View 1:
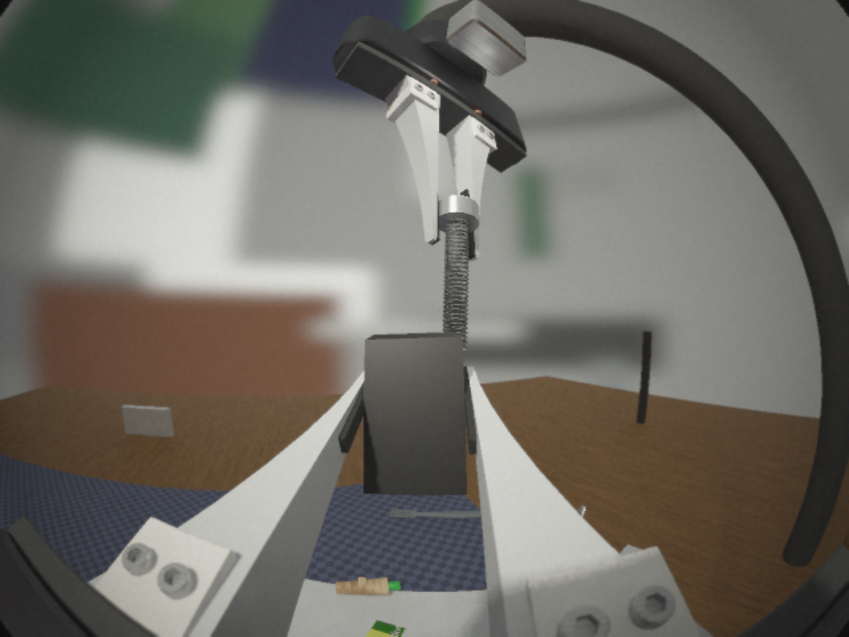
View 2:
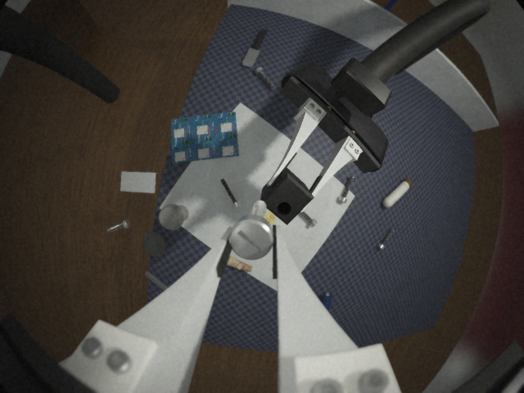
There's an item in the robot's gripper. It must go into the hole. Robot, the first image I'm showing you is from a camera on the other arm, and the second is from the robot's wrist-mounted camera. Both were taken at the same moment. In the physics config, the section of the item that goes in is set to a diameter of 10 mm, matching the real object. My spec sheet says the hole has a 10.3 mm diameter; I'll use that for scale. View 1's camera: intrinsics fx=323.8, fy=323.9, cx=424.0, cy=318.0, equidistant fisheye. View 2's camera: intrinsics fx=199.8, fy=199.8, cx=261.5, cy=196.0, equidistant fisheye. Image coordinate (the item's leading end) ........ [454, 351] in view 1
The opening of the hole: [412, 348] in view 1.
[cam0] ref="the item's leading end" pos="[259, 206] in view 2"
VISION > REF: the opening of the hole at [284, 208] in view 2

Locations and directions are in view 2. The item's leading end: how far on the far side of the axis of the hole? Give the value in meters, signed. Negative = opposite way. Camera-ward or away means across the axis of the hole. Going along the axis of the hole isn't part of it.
-0.002

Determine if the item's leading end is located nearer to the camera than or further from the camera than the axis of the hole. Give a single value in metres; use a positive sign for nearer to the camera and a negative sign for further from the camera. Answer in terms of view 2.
0.002

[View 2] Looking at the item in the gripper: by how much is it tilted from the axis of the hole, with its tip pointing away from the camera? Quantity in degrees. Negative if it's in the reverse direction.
6

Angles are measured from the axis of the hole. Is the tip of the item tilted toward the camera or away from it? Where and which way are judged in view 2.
away

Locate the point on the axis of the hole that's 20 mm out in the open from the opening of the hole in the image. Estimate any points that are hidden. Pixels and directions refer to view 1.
[412, 294]

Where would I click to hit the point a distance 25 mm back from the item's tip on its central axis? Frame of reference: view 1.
[456, 287]

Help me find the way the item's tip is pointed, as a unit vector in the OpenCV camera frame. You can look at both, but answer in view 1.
[-0.05, 0.97, -0.24]

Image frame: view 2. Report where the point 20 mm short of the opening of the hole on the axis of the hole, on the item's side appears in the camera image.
[285, 219]

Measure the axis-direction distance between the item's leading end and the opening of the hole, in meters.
0.001

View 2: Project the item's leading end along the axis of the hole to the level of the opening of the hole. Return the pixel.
[259, 206]

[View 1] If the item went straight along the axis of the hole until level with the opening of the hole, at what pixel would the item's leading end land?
[454, 353]

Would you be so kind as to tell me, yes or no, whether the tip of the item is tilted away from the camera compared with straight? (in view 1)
Yes
